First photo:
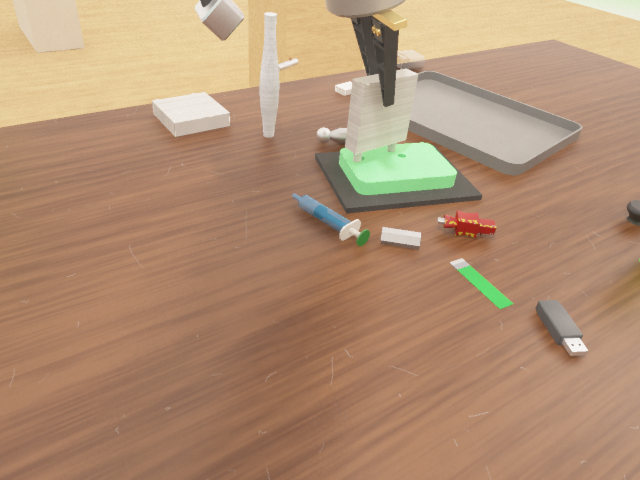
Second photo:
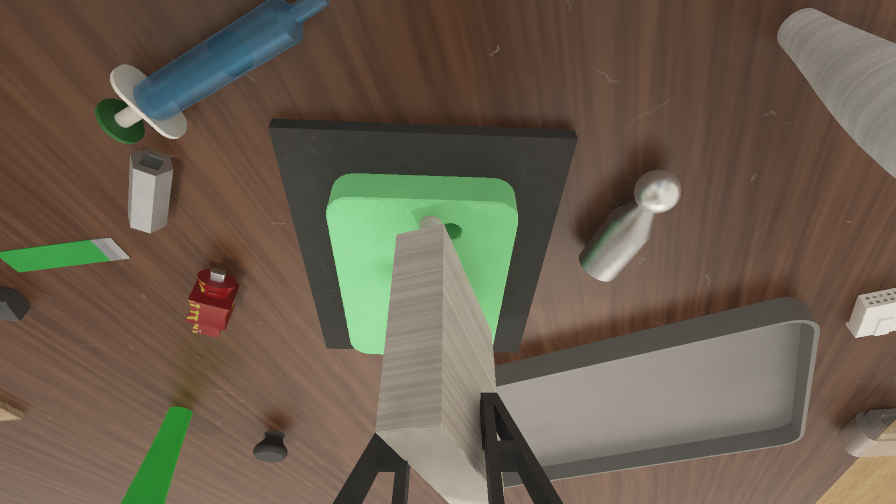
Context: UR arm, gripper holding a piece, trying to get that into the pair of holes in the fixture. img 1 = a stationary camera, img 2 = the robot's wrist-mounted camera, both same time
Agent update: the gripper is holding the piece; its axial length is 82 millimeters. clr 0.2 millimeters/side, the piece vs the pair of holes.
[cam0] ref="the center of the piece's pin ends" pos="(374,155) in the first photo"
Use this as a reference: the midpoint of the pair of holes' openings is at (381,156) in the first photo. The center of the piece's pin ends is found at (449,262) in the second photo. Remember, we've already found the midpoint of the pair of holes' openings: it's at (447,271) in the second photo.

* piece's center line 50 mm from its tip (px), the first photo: (381,109)
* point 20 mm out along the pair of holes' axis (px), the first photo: (383,139)
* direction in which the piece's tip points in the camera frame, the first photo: [-0.07, 0.80, 0.60]
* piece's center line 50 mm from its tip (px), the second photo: (450,373)
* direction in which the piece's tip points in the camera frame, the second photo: [0.00, -0.72, 0.69]
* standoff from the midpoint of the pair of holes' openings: 1.5 mm
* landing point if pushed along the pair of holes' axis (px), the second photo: (449,259)
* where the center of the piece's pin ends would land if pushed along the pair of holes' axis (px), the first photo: (374,157)
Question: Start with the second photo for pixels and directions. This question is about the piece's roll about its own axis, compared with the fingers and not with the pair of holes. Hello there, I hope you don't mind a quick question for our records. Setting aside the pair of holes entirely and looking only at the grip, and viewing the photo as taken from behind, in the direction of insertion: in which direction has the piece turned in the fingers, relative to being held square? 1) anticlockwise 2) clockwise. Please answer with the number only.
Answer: 1
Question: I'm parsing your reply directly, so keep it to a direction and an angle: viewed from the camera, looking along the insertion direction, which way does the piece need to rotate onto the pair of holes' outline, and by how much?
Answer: clockwise 20°
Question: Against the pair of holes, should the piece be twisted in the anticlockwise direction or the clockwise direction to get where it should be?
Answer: clockwise
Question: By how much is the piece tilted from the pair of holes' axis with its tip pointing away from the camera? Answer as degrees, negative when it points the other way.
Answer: 0
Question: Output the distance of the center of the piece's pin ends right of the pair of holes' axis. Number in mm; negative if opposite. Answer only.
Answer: 0.8
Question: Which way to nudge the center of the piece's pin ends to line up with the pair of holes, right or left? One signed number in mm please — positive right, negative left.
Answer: -0.8
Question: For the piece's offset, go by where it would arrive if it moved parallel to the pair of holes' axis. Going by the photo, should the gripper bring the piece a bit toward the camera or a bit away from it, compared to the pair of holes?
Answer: A bit away from the camera, 7.5 mm.
